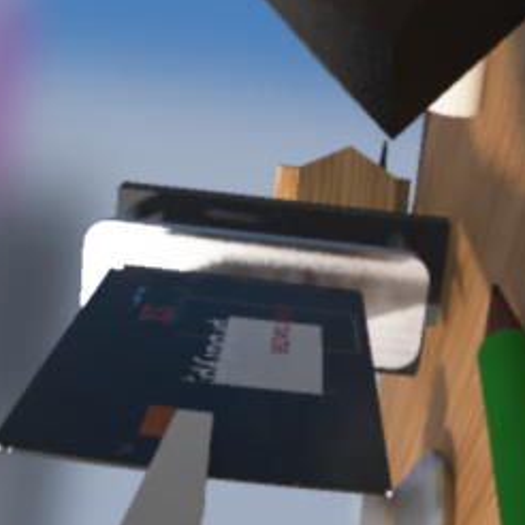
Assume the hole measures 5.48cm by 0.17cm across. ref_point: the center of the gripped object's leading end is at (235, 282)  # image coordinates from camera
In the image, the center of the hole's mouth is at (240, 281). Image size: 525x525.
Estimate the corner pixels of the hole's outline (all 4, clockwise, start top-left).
(126, 264), (357, 291), (356, 298), (126, 271)
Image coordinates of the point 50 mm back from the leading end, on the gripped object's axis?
(212, 371)
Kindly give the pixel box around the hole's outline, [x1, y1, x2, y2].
[126, 264, 357, 298]
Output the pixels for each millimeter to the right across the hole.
4.4
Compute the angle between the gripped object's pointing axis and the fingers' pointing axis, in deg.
0.0 degrees
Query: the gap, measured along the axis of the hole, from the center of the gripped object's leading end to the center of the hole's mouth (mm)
17 mm
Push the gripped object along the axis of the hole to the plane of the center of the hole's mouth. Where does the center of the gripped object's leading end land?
(243, 260)
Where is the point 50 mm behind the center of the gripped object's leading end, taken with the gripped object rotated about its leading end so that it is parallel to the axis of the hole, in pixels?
(202, 370)
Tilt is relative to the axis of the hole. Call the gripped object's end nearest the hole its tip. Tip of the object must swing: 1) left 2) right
2
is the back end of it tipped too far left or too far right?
right
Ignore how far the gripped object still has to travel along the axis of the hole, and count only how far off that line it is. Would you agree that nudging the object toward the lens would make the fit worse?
Yes
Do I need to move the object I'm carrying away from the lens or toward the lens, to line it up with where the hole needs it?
I need to move it away from the lens.
